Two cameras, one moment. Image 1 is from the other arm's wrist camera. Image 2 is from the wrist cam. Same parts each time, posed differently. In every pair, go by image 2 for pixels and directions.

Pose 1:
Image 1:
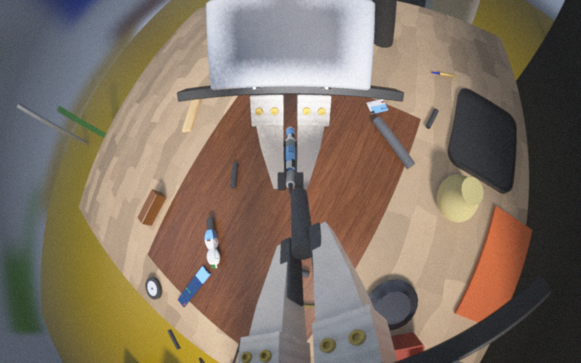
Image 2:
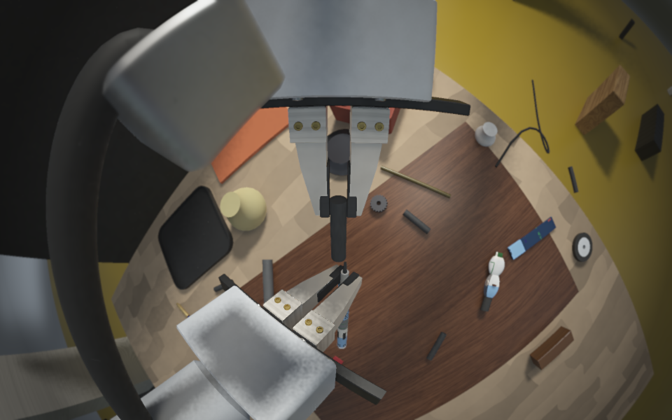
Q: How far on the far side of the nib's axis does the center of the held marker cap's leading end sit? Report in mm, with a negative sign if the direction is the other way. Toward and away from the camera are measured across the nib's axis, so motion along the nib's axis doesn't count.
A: 2.1
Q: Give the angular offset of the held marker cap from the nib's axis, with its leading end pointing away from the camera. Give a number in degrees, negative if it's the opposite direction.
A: 0
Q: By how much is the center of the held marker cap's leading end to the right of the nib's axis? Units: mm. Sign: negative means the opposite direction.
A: -4.4
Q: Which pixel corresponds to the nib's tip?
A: (345, 262)
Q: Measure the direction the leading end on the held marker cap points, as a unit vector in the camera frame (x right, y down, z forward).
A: [0.01, 0.83, 0.55]
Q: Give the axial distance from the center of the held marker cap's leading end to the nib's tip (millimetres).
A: 2.5 mm

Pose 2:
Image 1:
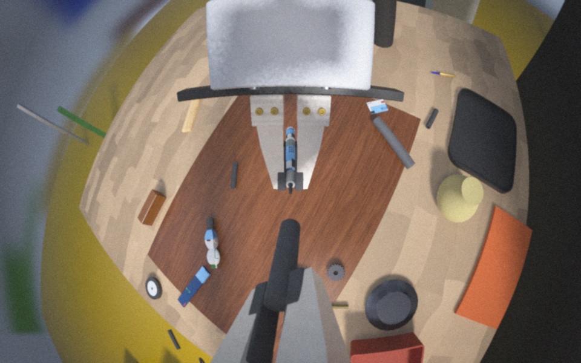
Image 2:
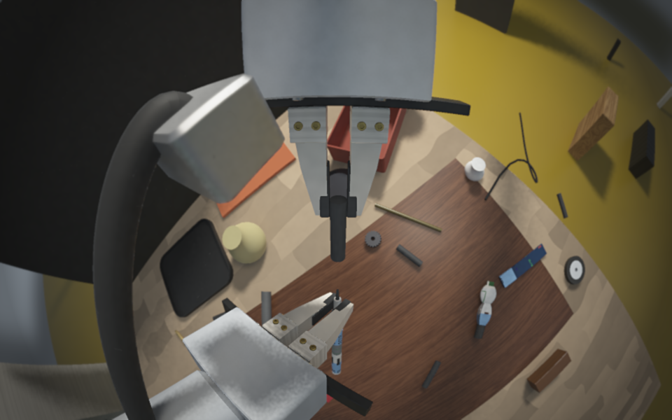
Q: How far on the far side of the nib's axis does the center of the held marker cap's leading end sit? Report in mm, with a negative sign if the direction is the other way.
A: 0.0
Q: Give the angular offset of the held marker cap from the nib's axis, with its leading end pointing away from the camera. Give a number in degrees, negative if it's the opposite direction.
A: 9
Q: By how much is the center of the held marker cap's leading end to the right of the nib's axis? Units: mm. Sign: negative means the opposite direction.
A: 0.0
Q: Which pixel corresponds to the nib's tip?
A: (337, 289)
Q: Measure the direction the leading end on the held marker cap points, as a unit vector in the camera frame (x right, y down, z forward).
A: [0.00, 0.83, 0.55]
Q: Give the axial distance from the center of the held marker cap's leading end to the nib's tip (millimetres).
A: 29.5 mm
